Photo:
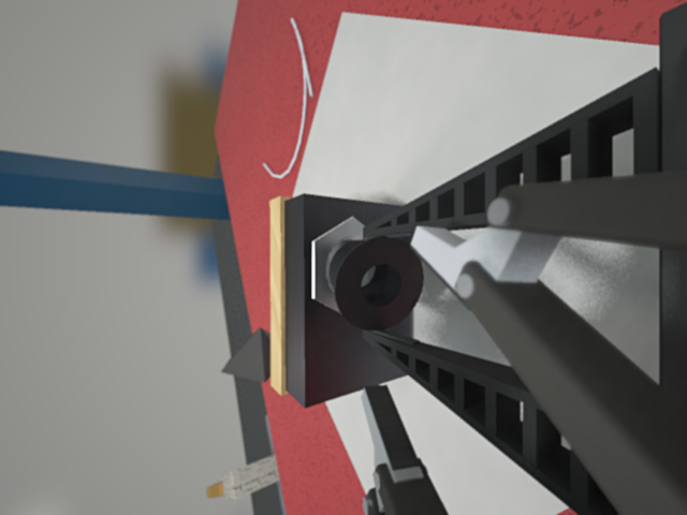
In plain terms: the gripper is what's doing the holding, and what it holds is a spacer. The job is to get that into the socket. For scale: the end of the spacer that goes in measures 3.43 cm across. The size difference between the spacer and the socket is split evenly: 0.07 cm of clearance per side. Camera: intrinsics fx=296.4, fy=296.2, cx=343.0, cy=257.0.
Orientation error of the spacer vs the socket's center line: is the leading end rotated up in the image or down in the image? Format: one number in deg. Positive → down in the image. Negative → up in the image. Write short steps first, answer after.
Leading end at (358, 269)
20 mm back along its center line: (372, 279)
If it were straight, that would be at (381, 271)
The difference has a component of 8.9 px down in the image
At about 1.98 px/mm, that's 8.9 / 1.98 = 4.5 mm
Its tail end leans asin(4.5 / 20) = 13° that way, so its leading end points up in the image
=> -13
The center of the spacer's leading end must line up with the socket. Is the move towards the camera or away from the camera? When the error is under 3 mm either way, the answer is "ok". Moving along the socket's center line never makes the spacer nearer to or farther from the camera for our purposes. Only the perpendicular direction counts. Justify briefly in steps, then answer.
Leading end at (358, 269), socket at (353, 268)
Gap along the axis ≈ 12.1 mm
Pushed straight in, it lands at (346, 269)
Its miss has a component of 7.4 px towards the camera
Scale that way ≈ 1.36 px/mm
Offset = 7.4 / 1.36 = 5.4 mm
=> away
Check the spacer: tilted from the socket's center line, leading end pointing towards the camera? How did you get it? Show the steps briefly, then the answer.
Leading end at (358, 269)
20 mm back along its center line: (372, 279)
If it were straight, that would be at (381, 271)
The difference has a component of 6.8 px towards the camera
At about 1.52 px/mm, that's 6.8 / 1.52 = 4.5 mm
Its tail end leans asin(4.5 / 20) = 13° that way, so its leading end points away from the camera
=> no
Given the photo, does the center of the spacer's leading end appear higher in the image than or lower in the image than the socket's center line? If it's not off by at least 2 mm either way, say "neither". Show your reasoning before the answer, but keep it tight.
Leading end at (358, 269), socket at (353, 268)
Gap along the axis ≈ 12.1 mm
Pushed straight in, it lands at (346, 269)
Its miss has a component of 1.0 px down in the image
Scale that way ≈ 1.66 px/mm
Offset = 1.0 / 1.66 = 0.6 mm
=> neither
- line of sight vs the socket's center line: 36°
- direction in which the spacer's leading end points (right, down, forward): [-0.33, -0.21, 0.92]
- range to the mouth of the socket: 18.1 cm
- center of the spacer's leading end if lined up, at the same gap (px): (365, 269)
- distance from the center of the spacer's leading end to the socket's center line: 5.5 mm
